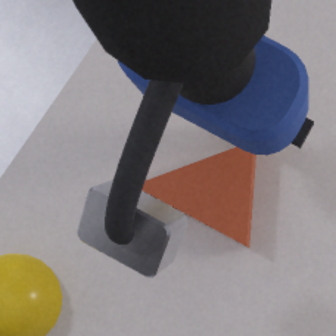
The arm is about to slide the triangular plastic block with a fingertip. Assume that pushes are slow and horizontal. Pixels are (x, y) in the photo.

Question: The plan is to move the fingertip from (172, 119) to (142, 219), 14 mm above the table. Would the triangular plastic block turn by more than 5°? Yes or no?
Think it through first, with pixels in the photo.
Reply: In the photo, it goes mostly down.
The center of mass is at (213, 192).
The push's line passes left of the center of mass.
Pushing down, left of the center of mass, turns it counterclockwise.
Answer: Yes
